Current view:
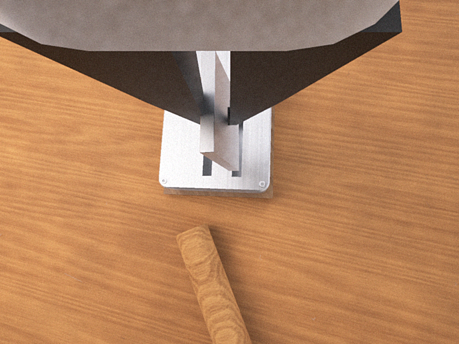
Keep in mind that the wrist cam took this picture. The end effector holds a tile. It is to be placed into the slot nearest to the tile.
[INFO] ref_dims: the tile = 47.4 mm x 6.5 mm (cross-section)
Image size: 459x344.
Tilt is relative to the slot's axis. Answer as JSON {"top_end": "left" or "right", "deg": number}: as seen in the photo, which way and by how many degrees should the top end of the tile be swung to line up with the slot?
{"top_end": "right", "deg": 7}

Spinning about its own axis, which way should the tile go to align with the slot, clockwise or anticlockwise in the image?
It should go clockwise.

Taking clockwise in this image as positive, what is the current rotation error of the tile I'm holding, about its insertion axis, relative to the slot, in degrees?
-3°
